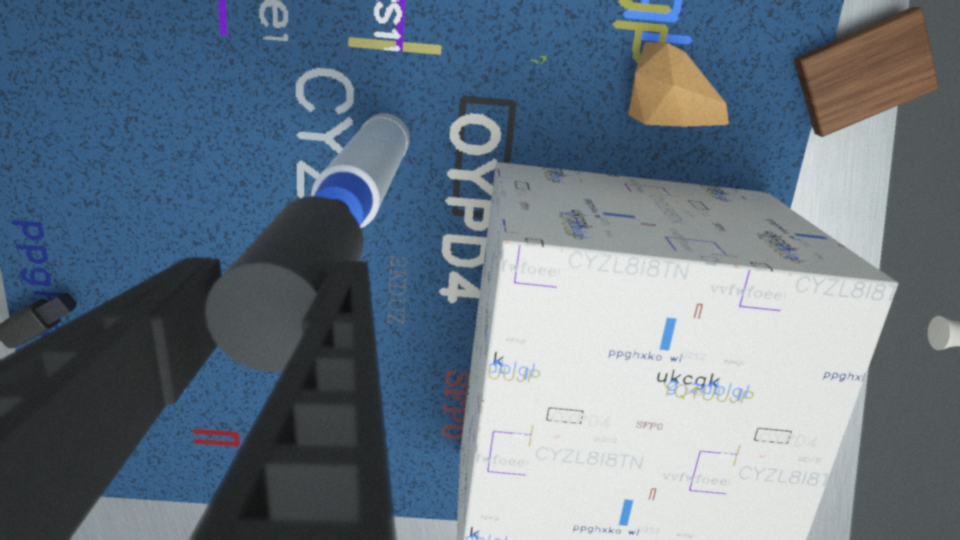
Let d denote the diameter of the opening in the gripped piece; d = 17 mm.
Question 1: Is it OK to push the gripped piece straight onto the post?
Yes. It's lined up and straight, so slide it straight on.
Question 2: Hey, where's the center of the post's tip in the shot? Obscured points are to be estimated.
(328,224)
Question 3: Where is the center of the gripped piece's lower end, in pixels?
(318,239)
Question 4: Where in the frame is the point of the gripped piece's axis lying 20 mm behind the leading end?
(297,272)
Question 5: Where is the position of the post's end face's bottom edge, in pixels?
(329,233)
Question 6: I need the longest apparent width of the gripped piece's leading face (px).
93
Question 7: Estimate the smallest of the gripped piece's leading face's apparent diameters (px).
83
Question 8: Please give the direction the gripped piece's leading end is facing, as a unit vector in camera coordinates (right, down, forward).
[0.00, -0.37, 0.93]
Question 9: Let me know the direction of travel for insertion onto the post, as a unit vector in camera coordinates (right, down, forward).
[0.00, -0.37, 0.93]
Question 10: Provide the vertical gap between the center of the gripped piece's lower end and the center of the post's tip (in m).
0.0116
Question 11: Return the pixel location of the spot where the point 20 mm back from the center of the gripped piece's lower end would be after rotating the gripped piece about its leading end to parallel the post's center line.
(297,272)
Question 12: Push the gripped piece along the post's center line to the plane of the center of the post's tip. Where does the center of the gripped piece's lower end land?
(328,224)
